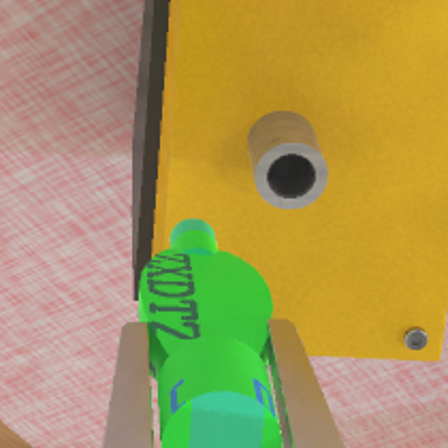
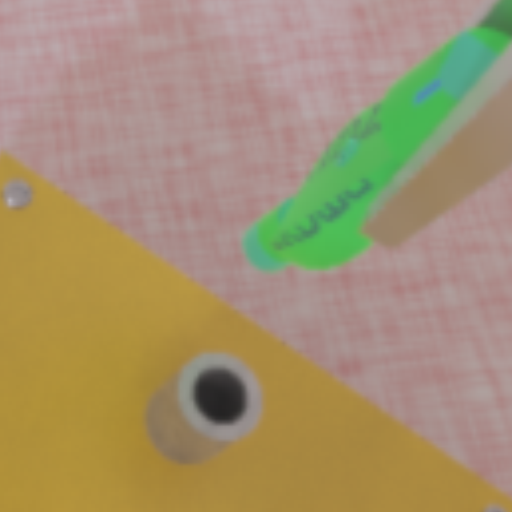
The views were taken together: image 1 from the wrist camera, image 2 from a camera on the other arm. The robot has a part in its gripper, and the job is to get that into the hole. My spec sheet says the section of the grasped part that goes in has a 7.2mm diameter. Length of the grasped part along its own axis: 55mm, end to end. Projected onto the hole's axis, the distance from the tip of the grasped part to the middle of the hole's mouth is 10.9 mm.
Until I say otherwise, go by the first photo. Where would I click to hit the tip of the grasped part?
(192, 238)
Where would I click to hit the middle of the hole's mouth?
(291, 176)
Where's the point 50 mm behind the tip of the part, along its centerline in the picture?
(218, 419)
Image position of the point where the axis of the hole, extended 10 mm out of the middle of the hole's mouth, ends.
(299, 204)
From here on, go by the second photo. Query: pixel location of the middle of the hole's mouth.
(220, 395)
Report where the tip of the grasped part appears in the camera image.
(265, 248)
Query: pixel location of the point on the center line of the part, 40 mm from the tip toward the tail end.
(421, 138)
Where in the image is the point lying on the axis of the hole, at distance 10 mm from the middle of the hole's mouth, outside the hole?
(249, 373)
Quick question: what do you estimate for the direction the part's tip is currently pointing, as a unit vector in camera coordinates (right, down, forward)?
[-0.38, 0.39, 0.84]
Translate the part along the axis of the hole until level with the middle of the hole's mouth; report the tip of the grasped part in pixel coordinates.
(234, 276)
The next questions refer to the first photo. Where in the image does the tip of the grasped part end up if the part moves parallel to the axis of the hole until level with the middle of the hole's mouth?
(188, 205)
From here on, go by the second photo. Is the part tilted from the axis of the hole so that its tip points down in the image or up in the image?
Up
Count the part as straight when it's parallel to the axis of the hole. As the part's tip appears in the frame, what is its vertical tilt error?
Tip tilted up
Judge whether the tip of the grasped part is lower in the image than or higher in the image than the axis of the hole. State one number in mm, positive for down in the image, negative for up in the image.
-18
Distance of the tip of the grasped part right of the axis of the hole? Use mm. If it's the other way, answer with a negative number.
3
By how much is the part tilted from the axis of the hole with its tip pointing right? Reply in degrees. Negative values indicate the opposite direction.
-3
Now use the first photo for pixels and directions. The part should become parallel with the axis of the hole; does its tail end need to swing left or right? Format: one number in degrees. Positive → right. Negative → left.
-1
